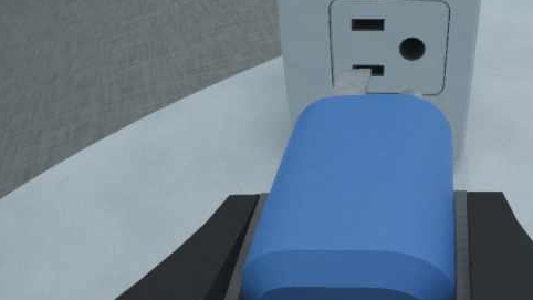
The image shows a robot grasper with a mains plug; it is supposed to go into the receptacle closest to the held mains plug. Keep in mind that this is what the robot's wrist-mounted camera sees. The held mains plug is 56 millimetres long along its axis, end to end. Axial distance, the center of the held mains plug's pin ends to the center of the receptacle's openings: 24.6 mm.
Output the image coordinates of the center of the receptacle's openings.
(388, 48)

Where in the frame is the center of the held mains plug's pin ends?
(383, 97)

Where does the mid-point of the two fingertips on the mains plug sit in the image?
(364, 214)

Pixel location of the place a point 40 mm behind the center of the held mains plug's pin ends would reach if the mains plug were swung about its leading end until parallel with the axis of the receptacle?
(370, 233)

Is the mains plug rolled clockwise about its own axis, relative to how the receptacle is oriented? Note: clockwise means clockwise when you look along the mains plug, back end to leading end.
No

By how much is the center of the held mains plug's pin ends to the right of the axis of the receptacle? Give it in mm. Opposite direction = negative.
0.0

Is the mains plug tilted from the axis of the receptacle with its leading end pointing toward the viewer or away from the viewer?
Toward

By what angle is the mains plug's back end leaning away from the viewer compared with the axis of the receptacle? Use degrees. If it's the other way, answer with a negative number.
2.0

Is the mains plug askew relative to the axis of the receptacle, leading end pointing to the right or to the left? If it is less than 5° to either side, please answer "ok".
ok

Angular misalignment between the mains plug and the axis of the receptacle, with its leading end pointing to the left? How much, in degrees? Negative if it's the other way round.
-2.2

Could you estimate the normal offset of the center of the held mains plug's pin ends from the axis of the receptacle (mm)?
0.2 mm
